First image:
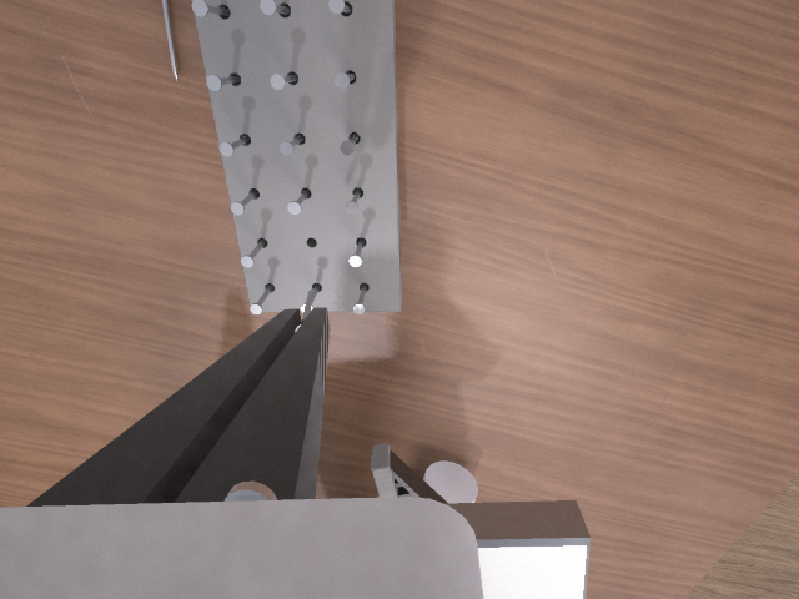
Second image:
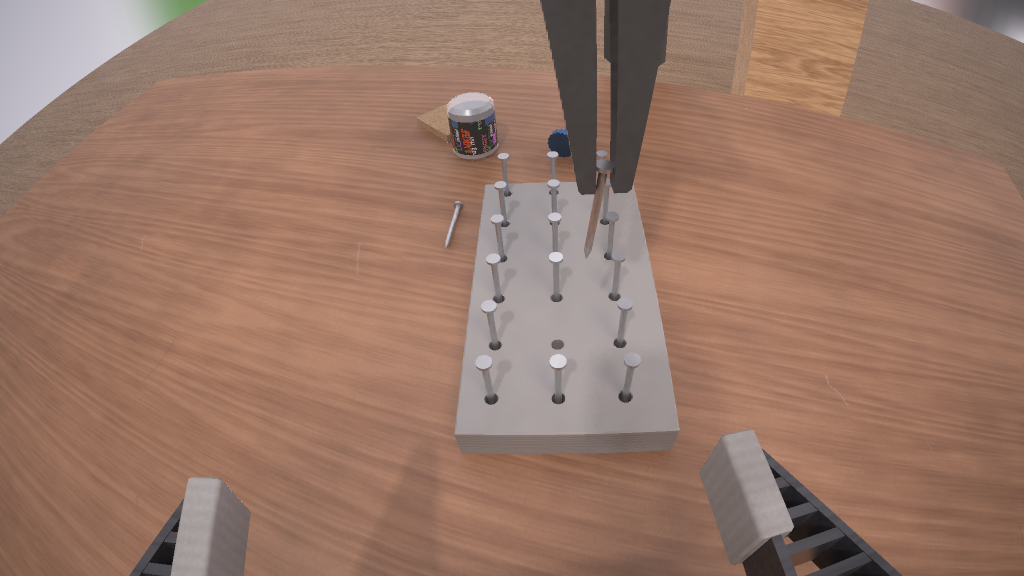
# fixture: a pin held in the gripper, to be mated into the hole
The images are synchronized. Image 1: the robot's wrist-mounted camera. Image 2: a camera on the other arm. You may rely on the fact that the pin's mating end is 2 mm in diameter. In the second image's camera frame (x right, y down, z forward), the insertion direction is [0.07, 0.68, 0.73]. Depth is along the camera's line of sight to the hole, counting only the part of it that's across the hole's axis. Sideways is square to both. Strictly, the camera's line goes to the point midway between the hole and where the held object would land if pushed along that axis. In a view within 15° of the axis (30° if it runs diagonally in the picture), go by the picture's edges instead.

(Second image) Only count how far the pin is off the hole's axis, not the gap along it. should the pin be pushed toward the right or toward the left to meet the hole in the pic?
toward the left

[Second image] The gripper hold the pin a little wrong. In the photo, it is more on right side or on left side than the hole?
Right side

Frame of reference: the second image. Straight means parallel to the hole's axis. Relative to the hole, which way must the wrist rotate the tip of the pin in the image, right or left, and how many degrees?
Right, 7 degrees

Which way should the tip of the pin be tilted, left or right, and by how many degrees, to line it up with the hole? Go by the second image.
Right, 7 degrees

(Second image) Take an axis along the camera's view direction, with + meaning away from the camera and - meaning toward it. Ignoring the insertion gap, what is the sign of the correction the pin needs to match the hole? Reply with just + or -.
+

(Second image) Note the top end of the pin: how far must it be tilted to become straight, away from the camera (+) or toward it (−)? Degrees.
-2°
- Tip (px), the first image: (311, 289)
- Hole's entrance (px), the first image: (311, 242)
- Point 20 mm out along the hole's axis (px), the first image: (300, 263)
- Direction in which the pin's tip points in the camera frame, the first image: [-0.10, -0.44, 0.89]
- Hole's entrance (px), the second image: (557, 344)
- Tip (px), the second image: (586, 258)
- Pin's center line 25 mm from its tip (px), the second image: (602, 175)
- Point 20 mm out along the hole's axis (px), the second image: (557, 301)
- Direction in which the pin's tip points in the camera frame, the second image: [-0.06, 0.70, 0.71]
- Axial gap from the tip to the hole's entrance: 38 mm
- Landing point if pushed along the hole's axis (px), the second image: (582, 347)
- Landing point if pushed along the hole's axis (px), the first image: (331, 246)

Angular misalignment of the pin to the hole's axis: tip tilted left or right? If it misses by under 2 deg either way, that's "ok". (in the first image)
Left

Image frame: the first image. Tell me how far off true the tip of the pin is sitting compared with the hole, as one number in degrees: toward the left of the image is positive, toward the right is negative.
5°

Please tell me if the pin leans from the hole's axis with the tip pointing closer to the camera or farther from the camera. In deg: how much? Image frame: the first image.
Farther, 5 deg

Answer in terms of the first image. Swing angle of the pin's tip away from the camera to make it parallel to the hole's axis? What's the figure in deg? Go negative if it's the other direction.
-5
